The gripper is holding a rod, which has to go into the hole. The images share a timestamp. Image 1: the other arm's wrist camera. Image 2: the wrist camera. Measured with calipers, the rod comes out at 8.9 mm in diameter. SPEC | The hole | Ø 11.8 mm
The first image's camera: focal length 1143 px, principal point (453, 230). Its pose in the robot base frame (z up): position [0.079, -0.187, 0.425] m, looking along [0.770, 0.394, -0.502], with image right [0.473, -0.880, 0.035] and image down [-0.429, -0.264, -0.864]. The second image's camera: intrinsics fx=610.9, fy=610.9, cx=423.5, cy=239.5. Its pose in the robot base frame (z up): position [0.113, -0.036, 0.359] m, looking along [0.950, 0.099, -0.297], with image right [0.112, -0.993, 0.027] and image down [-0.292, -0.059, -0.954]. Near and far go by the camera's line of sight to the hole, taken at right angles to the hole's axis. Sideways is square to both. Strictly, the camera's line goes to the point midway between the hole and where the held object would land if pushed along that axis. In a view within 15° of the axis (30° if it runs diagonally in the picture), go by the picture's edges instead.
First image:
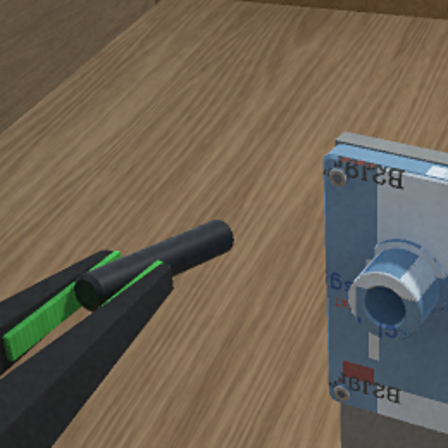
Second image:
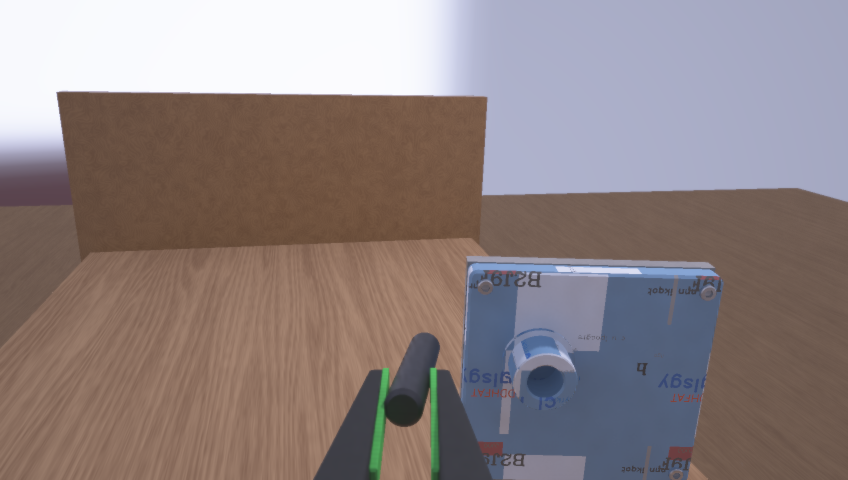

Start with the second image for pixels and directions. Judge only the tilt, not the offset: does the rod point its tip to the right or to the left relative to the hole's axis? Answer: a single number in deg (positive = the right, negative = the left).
4
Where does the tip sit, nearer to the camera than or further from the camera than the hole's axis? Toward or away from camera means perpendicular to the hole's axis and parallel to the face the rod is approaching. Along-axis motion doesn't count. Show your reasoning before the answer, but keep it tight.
The second image: tip at (425, 346), hole at (545, 382)
The first image: tip at (222, 235), hole at (383, 307)
Let g be the gap along the axis, d the offset away from the second image's camera, and s the offset to the right in the second image
s ≈ -34.2 mm
In the second image it looks -20.4 mm out along the axis: 0.53 g + 0.84 d + 0.13 s = -20.4
In the first image it looks -43.4 mm across the axis (right is positive): 0.71 d + 0.71 s = -43.4
Solving: g = 12.6 mm, d = -26.9 mm
=> nearer
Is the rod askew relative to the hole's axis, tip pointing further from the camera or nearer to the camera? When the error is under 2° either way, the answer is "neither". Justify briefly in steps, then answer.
Tip at (425, 346)
30 mm back along its center line: (412, 381)
If it were straight, that would be at (424, 402)
The difference has a component of 21.3 px nearer to the camera
At about 3.59 px/mm, that's 21.3 / 3.59 = 5.9 mm
Its back end leans asin(5.9 / 30) = 11° that way, so its tip points further from the camera
=> further
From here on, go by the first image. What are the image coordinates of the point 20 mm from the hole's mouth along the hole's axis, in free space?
(349, 348)
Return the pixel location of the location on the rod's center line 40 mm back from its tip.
(110, 283)
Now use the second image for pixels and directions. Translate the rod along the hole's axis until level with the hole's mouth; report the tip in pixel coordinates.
(425, 327)
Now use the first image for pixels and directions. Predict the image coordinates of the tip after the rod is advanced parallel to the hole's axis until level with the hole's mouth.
(248, 213)
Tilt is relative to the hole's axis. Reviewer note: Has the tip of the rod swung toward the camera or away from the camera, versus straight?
The tip has swung 4° away from the camera.
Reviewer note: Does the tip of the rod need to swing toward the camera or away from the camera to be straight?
The tip needs to swing 4° toward the camera.
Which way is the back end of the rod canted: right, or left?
It's canted left.
